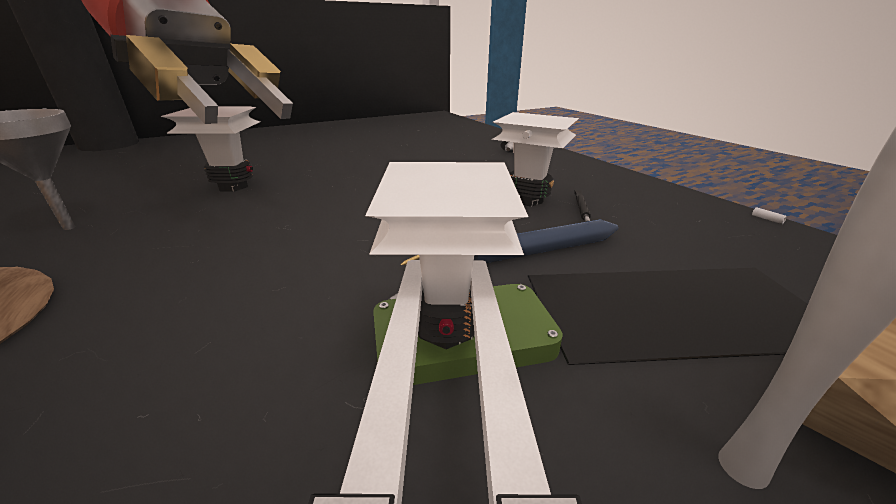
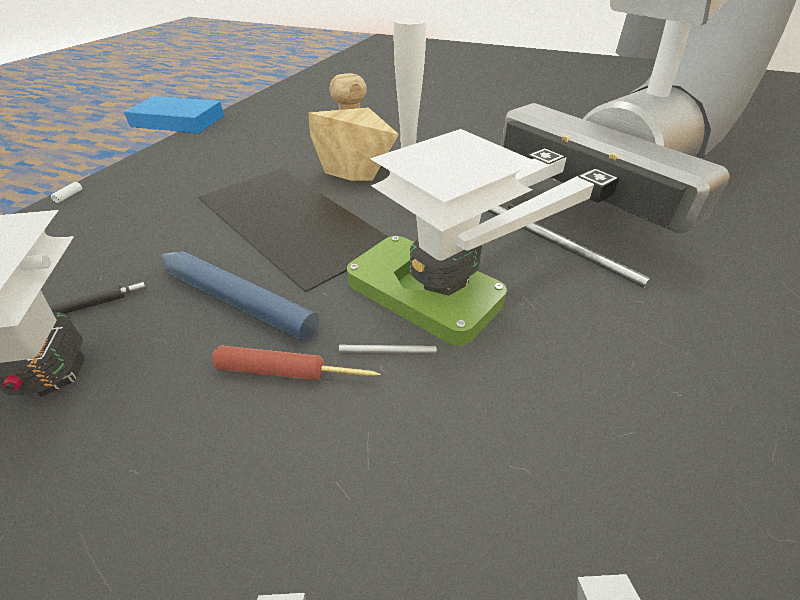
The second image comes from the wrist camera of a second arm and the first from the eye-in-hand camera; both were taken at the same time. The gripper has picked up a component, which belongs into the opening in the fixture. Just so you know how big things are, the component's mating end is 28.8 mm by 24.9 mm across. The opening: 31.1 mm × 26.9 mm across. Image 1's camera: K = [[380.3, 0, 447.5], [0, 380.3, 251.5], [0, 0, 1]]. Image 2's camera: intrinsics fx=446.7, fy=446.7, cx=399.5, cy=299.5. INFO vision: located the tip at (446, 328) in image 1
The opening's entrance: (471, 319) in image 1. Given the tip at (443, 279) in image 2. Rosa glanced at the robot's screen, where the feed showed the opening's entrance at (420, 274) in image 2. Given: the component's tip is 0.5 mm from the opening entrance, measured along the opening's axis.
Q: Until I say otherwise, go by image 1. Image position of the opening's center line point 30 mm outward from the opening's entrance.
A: (473, 267)
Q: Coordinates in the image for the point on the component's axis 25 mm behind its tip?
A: (446, 284)
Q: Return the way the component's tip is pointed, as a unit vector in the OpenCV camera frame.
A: [-0.01, 0.87, 0.50]
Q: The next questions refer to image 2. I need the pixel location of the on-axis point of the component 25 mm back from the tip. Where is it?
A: (446, 243)
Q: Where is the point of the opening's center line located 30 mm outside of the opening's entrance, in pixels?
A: (421, 230)
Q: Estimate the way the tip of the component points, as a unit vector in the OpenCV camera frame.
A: [0.00, 0.75, 0.67]
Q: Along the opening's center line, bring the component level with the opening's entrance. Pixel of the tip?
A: (443, 280)
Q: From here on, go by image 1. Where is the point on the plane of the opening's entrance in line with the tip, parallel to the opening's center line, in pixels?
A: (446, 329)
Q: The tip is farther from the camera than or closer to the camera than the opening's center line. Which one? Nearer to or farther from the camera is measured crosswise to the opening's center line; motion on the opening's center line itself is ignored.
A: Closer
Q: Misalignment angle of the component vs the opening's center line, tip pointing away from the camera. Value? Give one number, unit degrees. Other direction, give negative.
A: 0
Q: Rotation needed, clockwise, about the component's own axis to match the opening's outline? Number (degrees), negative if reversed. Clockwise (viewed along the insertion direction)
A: -13
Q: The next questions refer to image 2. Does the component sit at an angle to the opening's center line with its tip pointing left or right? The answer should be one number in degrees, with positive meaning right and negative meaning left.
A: 0
